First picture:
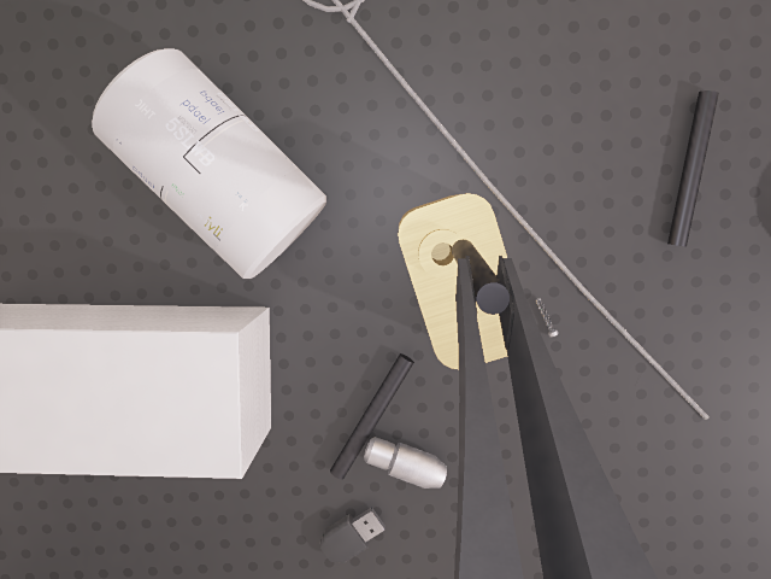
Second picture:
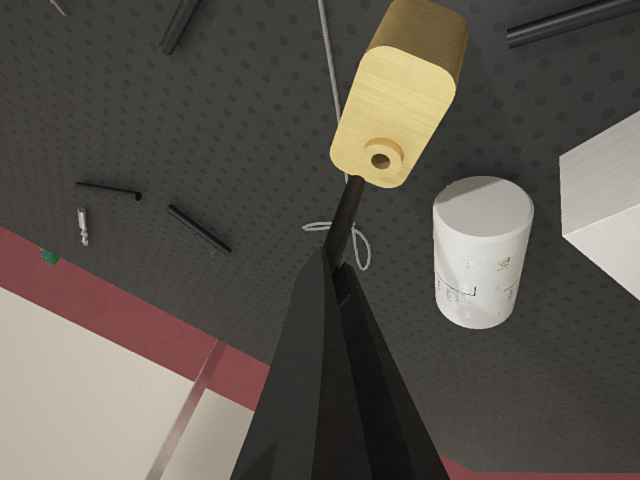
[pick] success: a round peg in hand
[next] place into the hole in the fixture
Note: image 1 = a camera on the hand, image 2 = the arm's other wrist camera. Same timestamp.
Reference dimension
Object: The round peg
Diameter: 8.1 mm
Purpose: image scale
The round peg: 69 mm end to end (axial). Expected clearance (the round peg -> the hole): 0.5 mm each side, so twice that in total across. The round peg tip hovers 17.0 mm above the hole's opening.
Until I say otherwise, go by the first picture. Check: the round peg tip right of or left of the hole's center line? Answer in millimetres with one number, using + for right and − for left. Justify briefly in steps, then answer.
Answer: Tip at [462, 250], hole at [443, 254]
Gap along the axis ≈ 17.0 mm
Pushed straight in, it lands at [458, 246]
Its miss has a component of 15.2 px right
Scale that way ≈ 2.59 px/mm
Offset = 15.2 / 2.59 = 5.9 mm
Answer: 5.9
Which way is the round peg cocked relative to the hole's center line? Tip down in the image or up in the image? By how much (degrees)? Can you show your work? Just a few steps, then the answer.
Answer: Tip at [462, 250]
50 mm back along its center line: [482, 281]
If it were straight, that would be at [481, 265]
The difference has a component of 16.4 px down in the image
At about 3.61 px/mm, that's 16.4 / 3.61 = 4.5 mm
Its tail end leans asin(4.5 / 50) = 5° that way, so its tip points up in the image
Answer: up, 5 degrees
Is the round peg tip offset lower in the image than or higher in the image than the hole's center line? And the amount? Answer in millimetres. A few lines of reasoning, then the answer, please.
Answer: Tip at [462, 250], hole at [443, 254]
Gap along the axis ≈ 17.0 mm
Pushed straight in, it lands at [458, 246]
Its miss has a component of 7.6 px up in the image
Scale that way ≈ 2.58 px/mm
Offset = 7.6 / 2.58 = 2.9 mm
Answer: higher, 2.9 mm
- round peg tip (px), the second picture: [356, 182]
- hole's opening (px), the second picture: [380, 161]
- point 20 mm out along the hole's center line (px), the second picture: [369, 191]
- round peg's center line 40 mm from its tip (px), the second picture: [333, 249]
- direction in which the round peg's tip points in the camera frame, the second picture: [0.27, -0.70, 0.66]
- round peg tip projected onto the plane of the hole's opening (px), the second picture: [366, 157]
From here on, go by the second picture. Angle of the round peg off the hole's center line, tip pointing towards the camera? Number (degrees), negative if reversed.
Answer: -5
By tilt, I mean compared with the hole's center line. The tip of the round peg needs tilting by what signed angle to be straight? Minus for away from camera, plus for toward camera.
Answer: +5°
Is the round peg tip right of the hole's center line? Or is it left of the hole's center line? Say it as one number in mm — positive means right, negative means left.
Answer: -6.5
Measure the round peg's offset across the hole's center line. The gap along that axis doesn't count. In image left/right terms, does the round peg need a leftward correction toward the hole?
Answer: No
